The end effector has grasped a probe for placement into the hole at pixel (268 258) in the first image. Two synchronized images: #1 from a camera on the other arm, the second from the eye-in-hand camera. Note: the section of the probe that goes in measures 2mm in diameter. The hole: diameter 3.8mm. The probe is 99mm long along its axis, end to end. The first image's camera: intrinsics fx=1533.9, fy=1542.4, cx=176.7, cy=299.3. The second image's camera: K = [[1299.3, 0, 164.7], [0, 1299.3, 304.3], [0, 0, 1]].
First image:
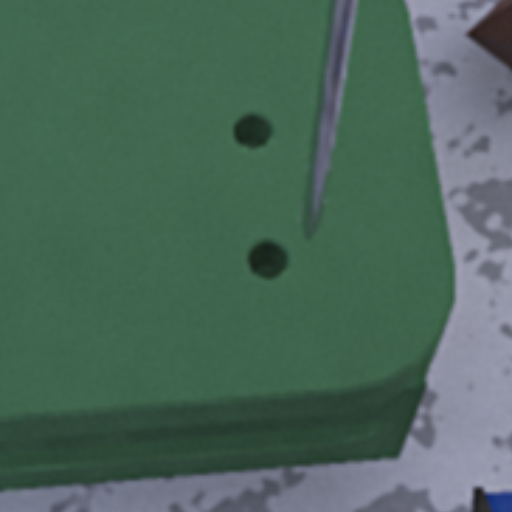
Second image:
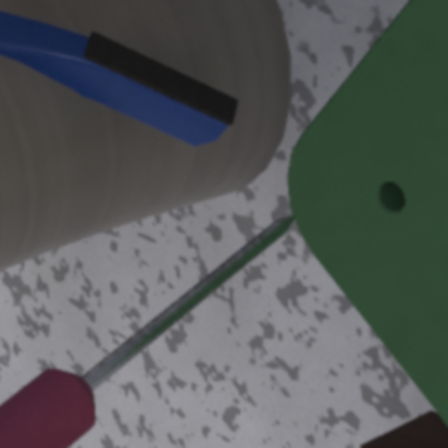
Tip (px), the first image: (308, 240)
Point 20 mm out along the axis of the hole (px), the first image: (280, 149)
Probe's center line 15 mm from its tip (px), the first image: (324, 130)
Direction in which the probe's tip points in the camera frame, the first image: [-0.01, 0.54, 0.84]
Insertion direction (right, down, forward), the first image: [0.00, 0.43, 0.91]
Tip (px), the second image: (295, 215)
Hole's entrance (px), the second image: (390, 197)
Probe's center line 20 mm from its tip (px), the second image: (187, 302)
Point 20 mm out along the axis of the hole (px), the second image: (280, 261)
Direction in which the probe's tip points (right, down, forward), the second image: [0.64, -0.51, 0.57]
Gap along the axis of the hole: 11.8 mm
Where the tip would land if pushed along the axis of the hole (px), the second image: (358, 180)
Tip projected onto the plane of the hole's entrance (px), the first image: (298, 299)

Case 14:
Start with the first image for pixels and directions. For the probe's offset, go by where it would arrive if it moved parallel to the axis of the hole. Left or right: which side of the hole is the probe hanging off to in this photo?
right

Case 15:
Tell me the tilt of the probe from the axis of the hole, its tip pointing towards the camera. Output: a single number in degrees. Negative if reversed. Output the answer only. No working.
8

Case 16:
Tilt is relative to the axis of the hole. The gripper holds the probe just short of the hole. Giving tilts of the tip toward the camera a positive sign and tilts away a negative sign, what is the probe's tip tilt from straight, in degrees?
+8°

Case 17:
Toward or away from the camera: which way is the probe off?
Toward the camera
